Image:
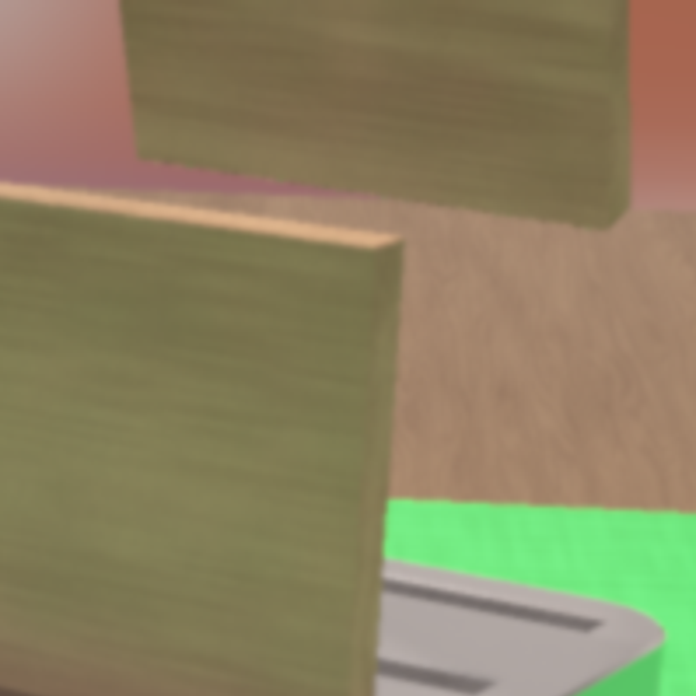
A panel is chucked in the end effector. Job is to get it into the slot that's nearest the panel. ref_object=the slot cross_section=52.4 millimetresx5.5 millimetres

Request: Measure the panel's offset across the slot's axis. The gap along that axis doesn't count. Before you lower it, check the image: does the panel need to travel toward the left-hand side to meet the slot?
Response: No
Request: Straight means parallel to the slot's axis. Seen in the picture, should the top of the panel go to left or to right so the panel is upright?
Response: right
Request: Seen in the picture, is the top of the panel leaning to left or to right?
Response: left
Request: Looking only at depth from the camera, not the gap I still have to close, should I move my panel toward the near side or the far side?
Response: Toward the far side.
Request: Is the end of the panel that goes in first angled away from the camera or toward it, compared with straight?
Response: away
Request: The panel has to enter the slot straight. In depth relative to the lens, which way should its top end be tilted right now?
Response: Away from the lens
